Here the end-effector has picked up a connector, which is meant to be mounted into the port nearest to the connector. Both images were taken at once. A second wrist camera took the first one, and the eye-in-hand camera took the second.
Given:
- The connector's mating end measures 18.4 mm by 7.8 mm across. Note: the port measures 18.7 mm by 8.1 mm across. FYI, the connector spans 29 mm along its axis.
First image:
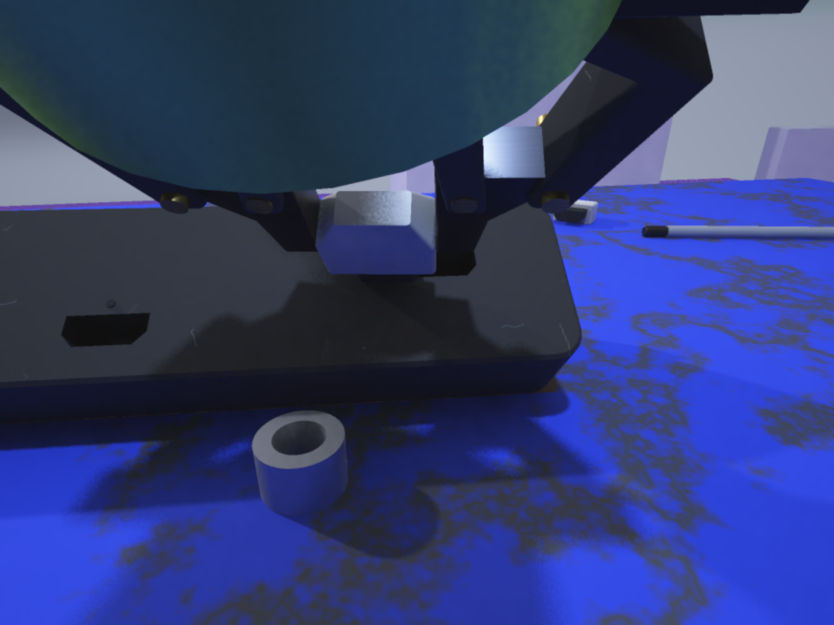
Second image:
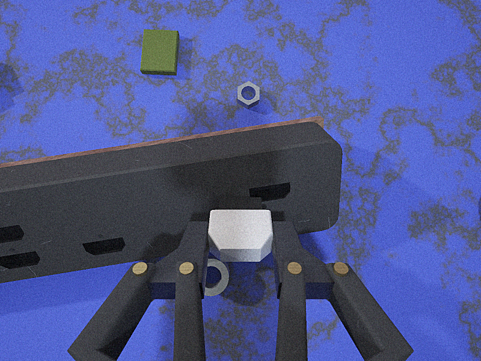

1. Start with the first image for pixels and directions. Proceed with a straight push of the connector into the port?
No. Swing the connector's rear end 6° right and 10° away from the camera, pivoting on its tip. Turn it 6° counterclockwise, as seen from its rear end. Shift the connector 13.5 mm right and 4.4 mm away from the camera. Then push it straight in.
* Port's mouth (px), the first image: (440, 263)
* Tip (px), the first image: (387, 268)
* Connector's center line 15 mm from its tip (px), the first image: (380, 240)
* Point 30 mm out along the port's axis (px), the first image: (456, 180)
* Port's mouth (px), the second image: (270, 193)
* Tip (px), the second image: (240, 203)
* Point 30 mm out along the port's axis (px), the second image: (286, 236)
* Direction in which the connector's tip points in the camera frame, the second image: [0.00, -0.62, 0.78]
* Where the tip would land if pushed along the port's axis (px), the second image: (240, 201)
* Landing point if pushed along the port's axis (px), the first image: (387, 271)
